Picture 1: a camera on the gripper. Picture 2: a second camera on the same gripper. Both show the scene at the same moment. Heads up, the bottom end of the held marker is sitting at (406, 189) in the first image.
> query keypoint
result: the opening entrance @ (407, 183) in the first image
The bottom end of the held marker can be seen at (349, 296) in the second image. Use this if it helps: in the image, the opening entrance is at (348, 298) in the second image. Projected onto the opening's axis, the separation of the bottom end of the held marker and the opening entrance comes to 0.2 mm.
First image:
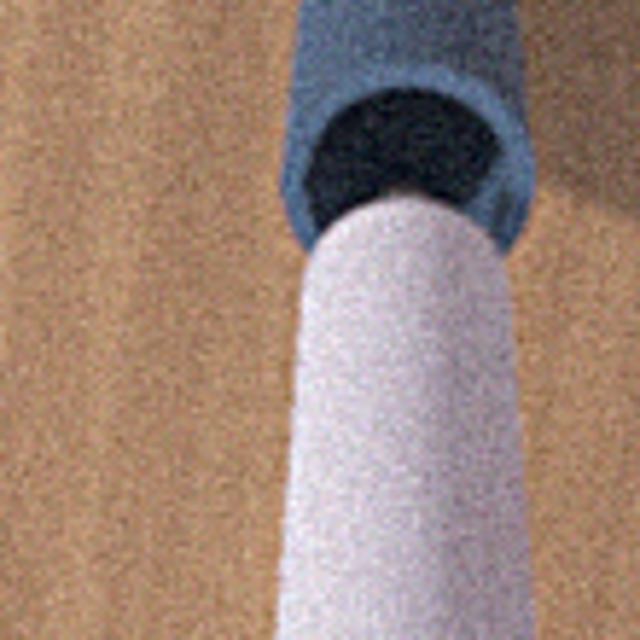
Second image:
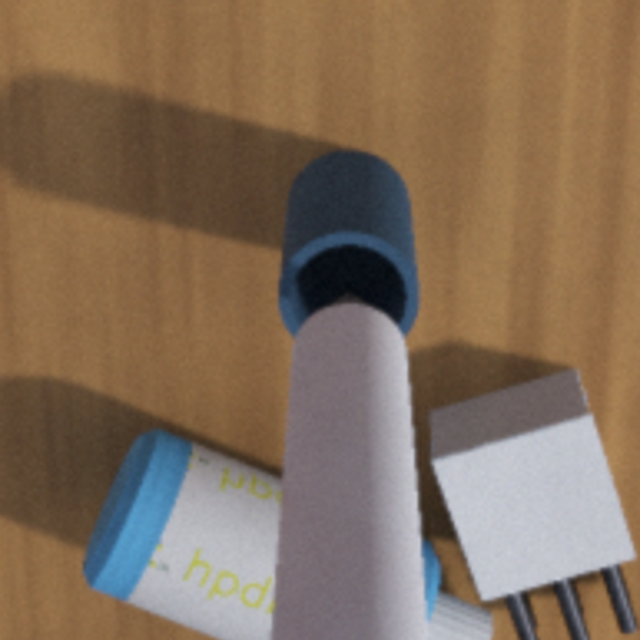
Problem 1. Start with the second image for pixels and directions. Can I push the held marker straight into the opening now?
Yes. It's lined up and straight, so slide it straight in.
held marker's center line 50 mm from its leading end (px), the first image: (406, 510)
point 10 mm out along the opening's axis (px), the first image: (407, 236)
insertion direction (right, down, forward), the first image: [0.00, -0.39, 0.92]
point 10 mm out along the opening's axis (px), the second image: (349, 328)
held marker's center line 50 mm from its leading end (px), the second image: (349, 476)
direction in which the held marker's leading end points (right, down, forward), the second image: [0.00, -0.39, 0.92]
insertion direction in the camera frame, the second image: [0.00, -0.39, 0.92]
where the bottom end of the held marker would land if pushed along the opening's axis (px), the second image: (349, 295)
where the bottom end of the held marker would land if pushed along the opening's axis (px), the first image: (406, 188)
